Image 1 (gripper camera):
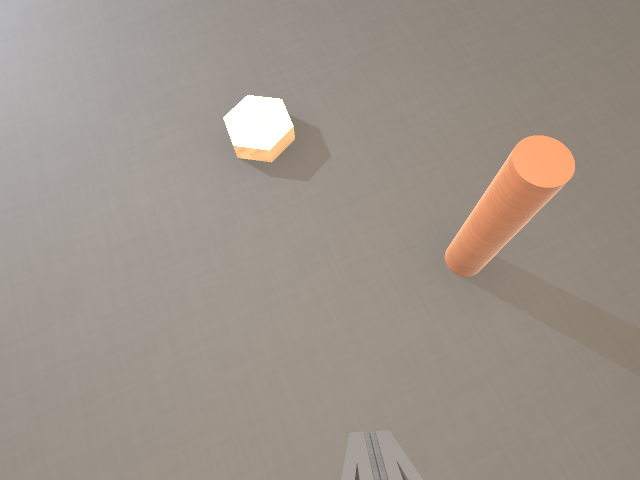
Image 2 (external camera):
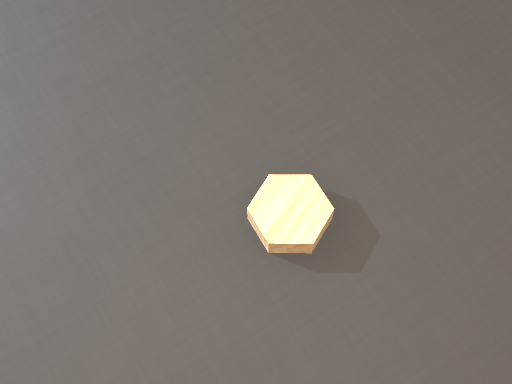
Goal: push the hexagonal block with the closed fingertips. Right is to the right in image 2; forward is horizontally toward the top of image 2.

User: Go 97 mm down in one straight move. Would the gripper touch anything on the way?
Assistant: No.
